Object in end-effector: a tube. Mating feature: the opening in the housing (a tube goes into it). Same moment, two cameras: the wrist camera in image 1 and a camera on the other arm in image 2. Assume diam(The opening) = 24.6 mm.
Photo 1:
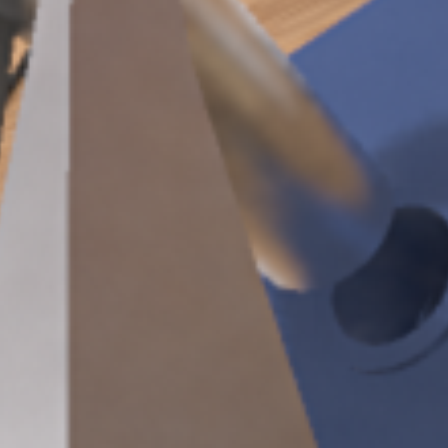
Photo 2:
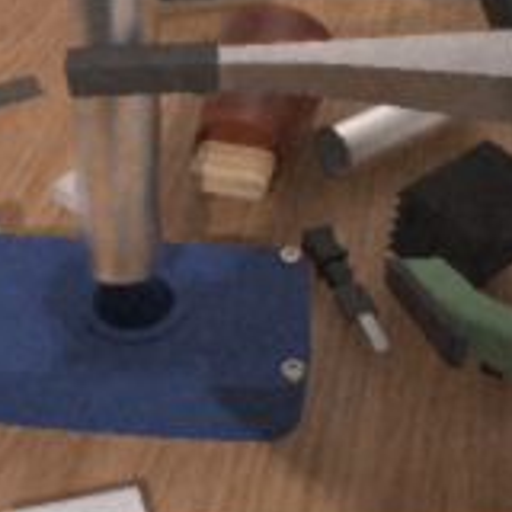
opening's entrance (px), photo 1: (392, 274)
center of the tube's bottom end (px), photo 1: (323, 221)
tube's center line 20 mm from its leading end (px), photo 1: (256, 152)
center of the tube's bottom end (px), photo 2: (122, 260)
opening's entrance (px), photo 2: (133, 299)
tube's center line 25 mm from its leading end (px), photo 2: (118, 183)
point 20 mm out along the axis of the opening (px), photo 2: (130, 251)
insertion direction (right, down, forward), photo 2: [0.02, 0.81, 0.59]
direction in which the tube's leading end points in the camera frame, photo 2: [0.01, 0.91, 0.42]
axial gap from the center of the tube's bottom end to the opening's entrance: 16.9 mm
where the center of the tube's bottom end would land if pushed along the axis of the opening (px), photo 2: (125, 299)
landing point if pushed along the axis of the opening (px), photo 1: (389, 263)
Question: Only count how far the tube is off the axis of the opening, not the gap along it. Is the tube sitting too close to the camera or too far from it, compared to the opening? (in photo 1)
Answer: Too far
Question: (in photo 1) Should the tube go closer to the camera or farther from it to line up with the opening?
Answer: Closer
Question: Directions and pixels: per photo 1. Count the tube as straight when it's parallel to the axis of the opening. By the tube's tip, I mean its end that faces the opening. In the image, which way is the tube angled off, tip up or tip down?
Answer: Tip down
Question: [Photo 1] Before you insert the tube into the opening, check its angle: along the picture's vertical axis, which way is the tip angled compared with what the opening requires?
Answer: Down
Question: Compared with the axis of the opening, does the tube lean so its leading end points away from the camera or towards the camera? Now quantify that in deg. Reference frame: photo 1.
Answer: 7° away
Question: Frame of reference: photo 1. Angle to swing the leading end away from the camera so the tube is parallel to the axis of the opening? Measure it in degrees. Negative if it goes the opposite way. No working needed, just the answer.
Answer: -7
